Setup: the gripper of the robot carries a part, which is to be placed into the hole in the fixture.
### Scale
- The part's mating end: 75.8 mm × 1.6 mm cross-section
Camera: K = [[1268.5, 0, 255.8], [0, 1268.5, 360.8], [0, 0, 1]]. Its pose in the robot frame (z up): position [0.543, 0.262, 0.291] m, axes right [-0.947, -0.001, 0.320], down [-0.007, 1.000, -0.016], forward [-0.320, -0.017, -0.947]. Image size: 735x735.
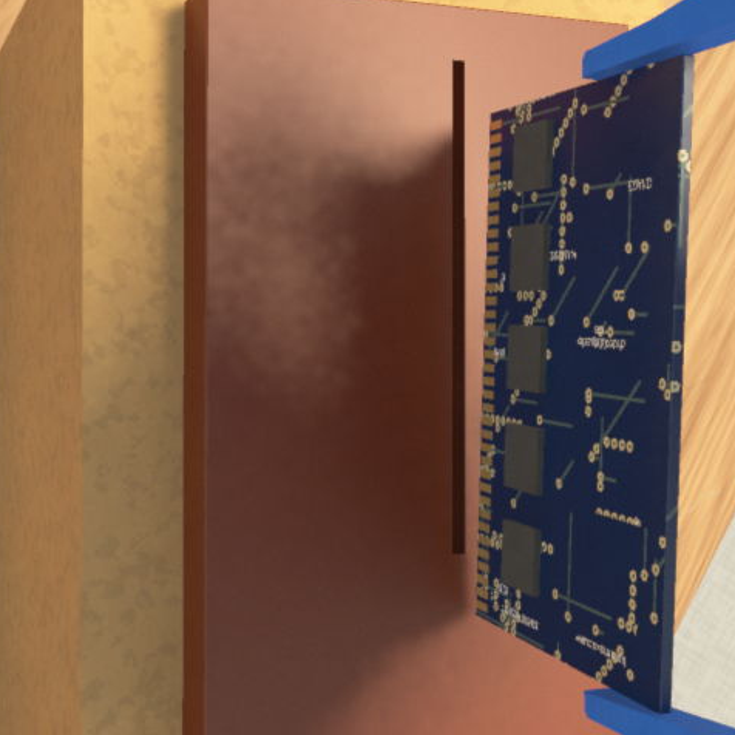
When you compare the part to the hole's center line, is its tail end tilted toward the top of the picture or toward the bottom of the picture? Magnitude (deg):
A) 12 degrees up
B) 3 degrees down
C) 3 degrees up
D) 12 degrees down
B

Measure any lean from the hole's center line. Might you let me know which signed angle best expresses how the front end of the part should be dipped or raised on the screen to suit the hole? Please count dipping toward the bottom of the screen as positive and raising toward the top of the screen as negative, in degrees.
+3°

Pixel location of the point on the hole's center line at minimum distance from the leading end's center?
[474, 304]

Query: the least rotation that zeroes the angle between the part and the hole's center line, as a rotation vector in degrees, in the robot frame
[4, -3, 0]

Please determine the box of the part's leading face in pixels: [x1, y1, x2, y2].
[475, 124, 498, 604]

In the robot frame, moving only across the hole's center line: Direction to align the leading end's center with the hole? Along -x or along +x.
+x

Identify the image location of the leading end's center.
[487, 366]

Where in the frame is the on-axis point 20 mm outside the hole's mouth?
[526, 298]

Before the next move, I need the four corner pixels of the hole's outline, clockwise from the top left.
[452, 66], [464, 67], [465, 547], [452, 547]

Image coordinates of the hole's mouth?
[458, 306]

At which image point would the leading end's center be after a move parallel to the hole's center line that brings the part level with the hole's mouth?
[471, 366]

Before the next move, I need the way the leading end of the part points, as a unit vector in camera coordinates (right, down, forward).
[-0.28, -0.05, 0.96]

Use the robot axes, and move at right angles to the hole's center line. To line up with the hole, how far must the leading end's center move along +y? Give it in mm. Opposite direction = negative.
-9.3

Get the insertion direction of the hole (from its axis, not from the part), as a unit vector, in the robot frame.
[0.00, 0.00, -1.00]

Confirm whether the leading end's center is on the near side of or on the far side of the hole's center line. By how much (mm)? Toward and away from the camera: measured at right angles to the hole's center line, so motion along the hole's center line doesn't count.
1.4 mm to the far side

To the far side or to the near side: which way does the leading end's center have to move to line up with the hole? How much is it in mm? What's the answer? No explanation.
1.4 mm to the near side

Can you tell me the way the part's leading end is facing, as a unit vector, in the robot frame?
[-0.05, -0.06, -1.00]

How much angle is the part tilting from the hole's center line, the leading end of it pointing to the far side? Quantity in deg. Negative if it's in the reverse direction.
3

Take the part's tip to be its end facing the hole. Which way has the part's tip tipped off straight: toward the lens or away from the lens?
Away from the lens, by 3°.

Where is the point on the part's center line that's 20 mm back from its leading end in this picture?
[553, 374]
